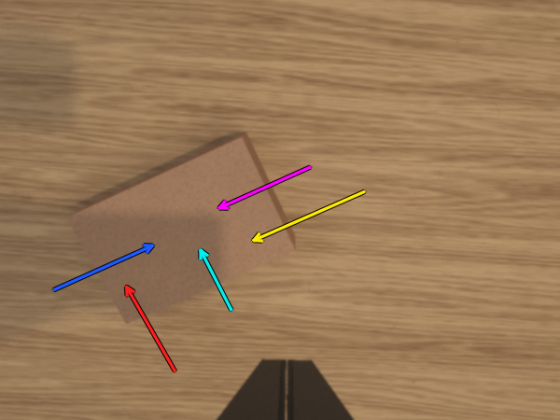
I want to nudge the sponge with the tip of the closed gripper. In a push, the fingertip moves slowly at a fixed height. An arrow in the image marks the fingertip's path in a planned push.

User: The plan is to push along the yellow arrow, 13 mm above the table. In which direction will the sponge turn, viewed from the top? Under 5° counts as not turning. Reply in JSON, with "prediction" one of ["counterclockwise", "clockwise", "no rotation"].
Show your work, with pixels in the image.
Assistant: The push goes from [364, 191] to [253, 240].
In the image, it goes mostly left.
The center of mass is at [186, 227].
The push's line passes below the center of mass.
Pushing left, below the center of mass, turns it clockwise.
Answer: {"prediction": "clockwise"}
